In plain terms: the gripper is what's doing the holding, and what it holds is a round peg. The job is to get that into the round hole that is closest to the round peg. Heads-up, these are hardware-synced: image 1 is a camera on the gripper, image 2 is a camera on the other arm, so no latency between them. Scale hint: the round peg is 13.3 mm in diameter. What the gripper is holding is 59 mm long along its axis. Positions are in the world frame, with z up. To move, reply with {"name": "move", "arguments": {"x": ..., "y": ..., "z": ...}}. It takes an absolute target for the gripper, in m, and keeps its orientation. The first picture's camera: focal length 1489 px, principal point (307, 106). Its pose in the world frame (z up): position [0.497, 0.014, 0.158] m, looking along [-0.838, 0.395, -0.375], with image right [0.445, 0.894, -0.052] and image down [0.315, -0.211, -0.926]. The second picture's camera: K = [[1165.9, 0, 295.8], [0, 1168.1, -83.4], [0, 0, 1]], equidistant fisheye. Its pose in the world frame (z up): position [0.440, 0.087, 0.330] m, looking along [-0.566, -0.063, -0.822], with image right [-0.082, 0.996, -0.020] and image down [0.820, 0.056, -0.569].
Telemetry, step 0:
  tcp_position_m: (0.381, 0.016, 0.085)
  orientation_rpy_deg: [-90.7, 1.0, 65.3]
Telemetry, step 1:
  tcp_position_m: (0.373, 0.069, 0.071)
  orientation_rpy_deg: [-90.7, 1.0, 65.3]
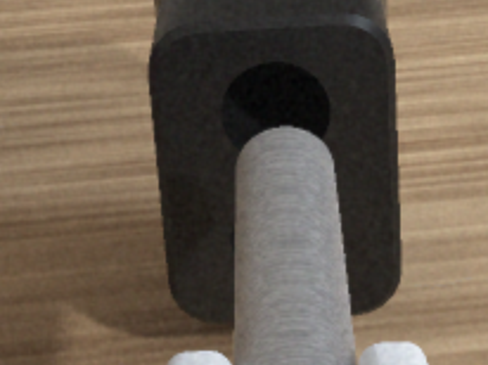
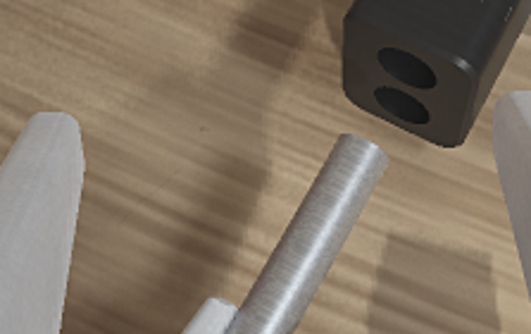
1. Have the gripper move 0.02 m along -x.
{"name": "move", "arguments": {"x": 0.353, "y": 0.069, "z": 0.071}}
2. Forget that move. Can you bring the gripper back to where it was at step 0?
{"name": "move", "arguments": {"x": 0.381, "y": 0.016, "z": 0.085}}
